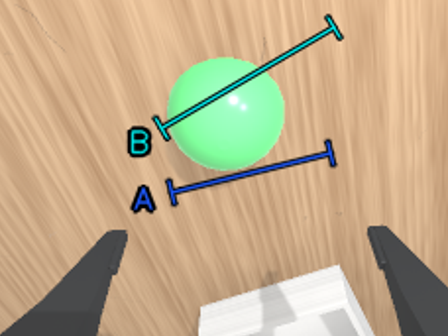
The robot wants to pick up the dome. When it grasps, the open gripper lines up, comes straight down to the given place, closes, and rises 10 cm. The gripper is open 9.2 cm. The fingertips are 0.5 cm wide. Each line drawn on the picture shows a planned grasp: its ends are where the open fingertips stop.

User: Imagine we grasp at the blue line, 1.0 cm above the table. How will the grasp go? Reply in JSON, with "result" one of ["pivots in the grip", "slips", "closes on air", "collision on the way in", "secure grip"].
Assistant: {"result": "closes on air"}
